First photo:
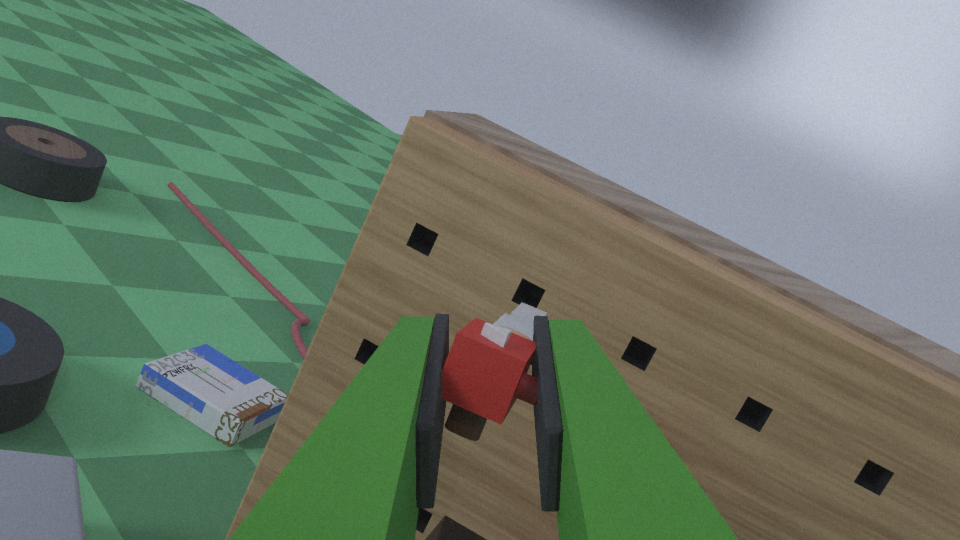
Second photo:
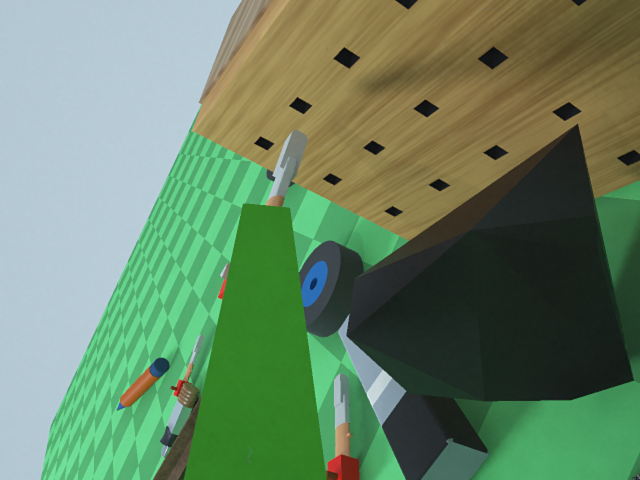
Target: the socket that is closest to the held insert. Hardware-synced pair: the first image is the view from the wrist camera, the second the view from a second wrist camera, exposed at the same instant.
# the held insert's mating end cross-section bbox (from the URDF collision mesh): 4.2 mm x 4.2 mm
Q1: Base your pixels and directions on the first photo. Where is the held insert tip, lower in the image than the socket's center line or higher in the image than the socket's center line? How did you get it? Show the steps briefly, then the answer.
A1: Tip at [531, 318], socket at [528, 295]
Gap along the axis ≈ 11.1 mm
Pushed straight in, it lands at [543, 305]
Its miss has a component of 9.1 px toward the bottom of the picture
Scale that way ≈ 5.81 px/mm
Offset = 9.1 / 5.81 = 1.6 mm
So: lower
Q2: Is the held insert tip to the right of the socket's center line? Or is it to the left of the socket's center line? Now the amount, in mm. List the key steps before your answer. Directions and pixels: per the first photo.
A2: Tip at [531, 318], socket at [528, 295]
Gap along the axis ≈ 11.1 mm
Pushed straight in, it lands at [543, 305]
Its miss has a component of 15.0 px to the right
Scale that way ≈ 5.83 px/mm
Offset = 15.0 / 5.83 = 2.6 mm
So: right, 2.6 mm
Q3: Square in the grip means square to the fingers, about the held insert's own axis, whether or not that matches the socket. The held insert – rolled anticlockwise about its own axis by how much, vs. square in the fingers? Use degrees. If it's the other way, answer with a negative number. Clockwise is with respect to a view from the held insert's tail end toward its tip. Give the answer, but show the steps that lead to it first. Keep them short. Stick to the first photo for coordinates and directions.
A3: Across its tip, its midline runs from [523, 315] to [538, 321]
Square in the fingers, that would run from [523, 317] to [539, 318]
So it's rolled about 20° clockwise
So: -20
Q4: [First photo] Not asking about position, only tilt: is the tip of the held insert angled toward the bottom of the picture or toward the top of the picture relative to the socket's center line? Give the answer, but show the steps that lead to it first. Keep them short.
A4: Tip at [531, 318]
30 mm back along its center line: [500, 353]
If it were straight, that would be at [486, 366]
The difference has a component of 13.4 px toward the top of the picture
At about 7.82 px/mm, that's 13.4 / 7.82 = 1.7 mm
Its tail end leans asin(1.7 / 30) = 3° that way, so its tip points toward the bottom of the picture
So: down
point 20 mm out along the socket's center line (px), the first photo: [502, 319]
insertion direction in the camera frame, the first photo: [0.24, -0.15, 0.96]
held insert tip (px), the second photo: [298, 134]
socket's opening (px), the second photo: [300, 105]
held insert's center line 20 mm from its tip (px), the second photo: [275, 200]
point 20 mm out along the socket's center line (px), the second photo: [283, 169]
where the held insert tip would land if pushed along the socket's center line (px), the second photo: [307, 100]
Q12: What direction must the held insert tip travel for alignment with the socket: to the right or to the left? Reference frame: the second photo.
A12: left
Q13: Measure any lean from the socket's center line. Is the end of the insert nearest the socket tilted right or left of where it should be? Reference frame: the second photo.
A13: right
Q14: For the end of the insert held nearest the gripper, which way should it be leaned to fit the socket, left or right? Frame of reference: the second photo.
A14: right
